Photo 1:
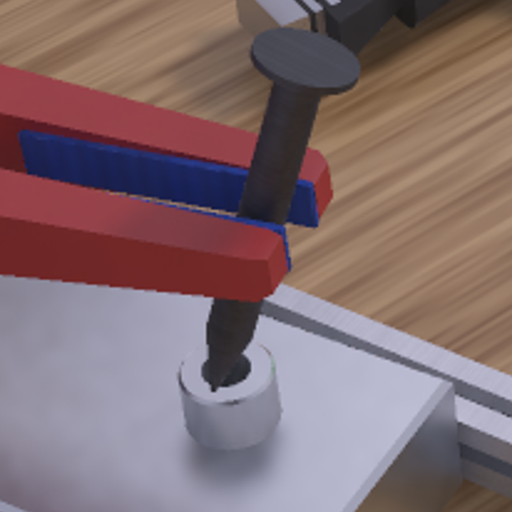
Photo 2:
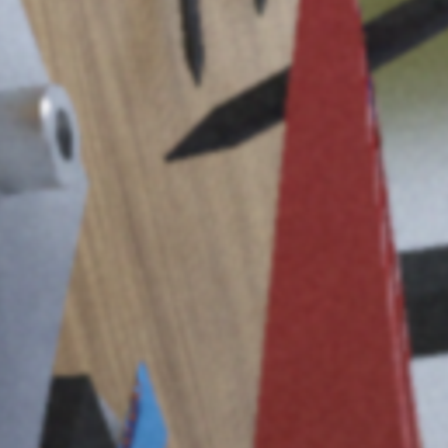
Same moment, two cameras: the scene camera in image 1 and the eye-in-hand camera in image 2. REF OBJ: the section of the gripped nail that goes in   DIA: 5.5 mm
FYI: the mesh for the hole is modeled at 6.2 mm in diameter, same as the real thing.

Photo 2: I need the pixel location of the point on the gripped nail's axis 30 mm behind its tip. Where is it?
[386, 37]
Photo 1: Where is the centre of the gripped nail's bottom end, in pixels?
[213, 389]
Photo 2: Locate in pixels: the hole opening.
[64, 135]
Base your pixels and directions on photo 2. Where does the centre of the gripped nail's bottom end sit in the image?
[165, 160]
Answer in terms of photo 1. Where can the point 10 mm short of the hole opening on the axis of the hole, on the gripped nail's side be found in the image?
[216, 307]
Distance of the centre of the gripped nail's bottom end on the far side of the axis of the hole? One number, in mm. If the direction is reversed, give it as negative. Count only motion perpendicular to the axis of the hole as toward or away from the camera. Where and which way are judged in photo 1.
-12.0
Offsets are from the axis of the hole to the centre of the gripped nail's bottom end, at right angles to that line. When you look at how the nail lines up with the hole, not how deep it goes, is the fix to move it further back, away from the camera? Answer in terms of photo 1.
Yes
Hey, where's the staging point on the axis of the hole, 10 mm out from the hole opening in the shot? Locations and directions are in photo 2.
[150, 123]
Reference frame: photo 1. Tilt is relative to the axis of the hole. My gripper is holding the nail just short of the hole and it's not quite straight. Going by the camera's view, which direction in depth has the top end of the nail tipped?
Away from the camera
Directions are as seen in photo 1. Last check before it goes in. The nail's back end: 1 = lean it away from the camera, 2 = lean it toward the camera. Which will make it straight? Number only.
2
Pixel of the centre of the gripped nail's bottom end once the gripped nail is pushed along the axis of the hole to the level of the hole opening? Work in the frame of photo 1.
[221, 441]
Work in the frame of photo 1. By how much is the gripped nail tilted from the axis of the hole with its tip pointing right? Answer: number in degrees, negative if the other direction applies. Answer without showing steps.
-20.0
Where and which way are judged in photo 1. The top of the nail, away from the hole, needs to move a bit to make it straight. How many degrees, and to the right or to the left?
20.0° to the left
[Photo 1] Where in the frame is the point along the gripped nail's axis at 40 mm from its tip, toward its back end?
[295, 97]
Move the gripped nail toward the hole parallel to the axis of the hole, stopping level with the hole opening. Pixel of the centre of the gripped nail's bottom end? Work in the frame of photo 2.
[98, 168]
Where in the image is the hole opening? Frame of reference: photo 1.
[226, 369]
